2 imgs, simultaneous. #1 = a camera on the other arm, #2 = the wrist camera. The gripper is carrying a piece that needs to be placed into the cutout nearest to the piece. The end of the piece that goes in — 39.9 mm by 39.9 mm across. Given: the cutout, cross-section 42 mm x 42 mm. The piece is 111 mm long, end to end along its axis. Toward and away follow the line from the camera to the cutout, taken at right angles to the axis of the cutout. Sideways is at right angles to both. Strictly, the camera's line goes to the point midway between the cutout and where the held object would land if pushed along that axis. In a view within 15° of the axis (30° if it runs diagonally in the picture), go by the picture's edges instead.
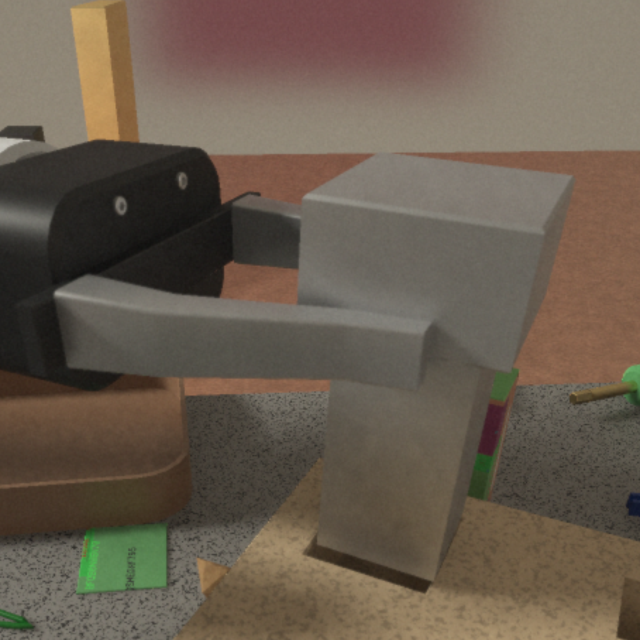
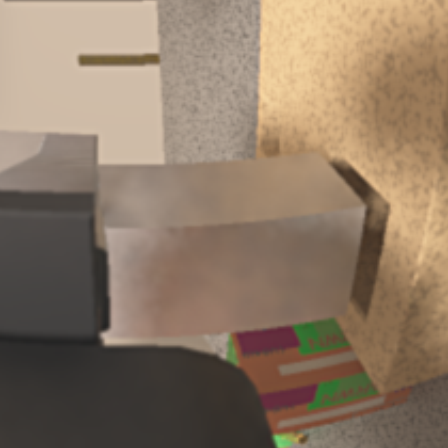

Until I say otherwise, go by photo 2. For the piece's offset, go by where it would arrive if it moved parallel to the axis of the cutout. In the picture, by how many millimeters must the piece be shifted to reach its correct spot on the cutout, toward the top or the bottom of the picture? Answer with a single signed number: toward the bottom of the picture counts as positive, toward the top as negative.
+1 mm

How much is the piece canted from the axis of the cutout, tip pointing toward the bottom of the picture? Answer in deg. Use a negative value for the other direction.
0.9

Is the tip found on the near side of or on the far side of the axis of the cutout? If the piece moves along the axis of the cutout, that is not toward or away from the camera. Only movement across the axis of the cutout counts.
far side

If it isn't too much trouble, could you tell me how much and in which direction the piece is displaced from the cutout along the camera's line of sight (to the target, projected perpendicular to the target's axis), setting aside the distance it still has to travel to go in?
2 mm away from the camera

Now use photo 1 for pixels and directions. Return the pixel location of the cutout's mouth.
x=384, y=535

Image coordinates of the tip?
x=392, y=527

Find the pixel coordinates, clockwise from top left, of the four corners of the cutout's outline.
x=350, y=488, x=459, y=519, x=426, y=592, x=305, y=553

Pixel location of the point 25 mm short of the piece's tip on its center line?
x=402, y=467

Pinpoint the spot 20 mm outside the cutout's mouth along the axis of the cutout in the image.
x=390, y=489

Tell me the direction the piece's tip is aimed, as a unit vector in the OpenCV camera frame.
[-0.03, 0.80, 0.60]

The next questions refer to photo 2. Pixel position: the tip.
x=333, y=230

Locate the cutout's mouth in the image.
x=349, y=232

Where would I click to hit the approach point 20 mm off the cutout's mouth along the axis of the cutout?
x=288, y=242

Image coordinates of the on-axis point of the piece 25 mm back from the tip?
x=255, y=241

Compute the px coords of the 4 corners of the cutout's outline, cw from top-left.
x=331, y=148, x=388, y=206, x=364, y=320, x=319, y=250

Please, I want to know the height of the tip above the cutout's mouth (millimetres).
5

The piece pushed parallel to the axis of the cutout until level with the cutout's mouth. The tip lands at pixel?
x=346, y=228

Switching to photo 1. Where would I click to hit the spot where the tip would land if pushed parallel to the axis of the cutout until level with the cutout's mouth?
x=391, y=537

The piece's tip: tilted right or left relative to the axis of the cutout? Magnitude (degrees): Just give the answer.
1.4° left
